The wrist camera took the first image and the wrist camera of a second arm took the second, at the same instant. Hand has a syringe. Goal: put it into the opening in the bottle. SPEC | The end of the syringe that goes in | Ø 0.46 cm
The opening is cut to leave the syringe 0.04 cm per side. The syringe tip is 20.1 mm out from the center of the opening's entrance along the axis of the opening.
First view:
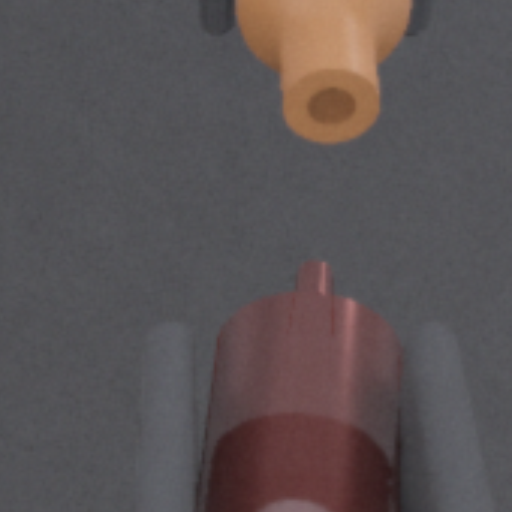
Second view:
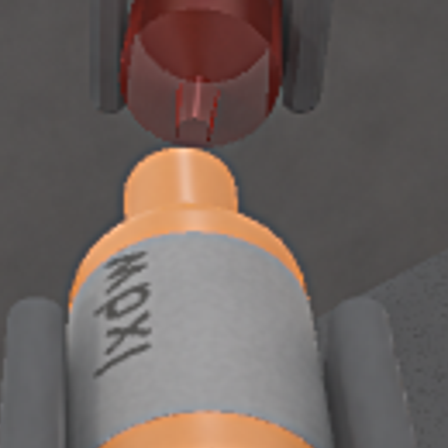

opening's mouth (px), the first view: [331, 106]
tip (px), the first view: [315, 272]
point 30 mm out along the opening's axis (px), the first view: [347, 311]
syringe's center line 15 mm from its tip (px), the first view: [306, 385]
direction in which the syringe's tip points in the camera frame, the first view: [0.09, -0.72, 0.69]
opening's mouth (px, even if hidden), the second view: [180, 194]
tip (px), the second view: [194, 132]
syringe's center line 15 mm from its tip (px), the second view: [201, 63]
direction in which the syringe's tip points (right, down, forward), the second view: [-0.10, 0.58, -0.81]
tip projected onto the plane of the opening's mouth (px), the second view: [203, 239]
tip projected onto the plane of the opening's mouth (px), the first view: [307, 142]
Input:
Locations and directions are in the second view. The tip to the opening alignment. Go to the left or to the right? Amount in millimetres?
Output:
1.9 mm left
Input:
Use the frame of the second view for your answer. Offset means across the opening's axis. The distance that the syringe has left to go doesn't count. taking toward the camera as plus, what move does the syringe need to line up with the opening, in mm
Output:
+5.5 mm
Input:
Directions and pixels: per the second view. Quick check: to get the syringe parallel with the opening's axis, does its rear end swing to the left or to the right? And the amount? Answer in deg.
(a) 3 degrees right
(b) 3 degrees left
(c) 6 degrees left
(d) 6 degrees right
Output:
c
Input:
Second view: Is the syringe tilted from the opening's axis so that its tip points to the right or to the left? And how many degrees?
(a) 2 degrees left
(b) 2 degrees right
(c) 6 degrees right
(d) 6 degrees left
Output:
d
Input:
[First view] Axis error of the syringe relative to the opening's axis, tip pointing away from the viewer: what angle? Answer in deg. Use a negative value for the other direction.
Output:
+1
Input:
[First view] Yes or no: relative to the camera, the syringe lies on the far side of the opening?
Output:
Yes
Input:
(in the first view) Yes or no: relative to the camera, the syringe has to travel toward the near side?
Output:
Yes
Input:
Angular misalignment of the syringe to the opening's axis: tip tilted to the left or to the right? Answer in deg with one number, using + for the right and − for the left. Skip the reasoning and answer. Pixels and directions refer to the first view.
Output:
+6
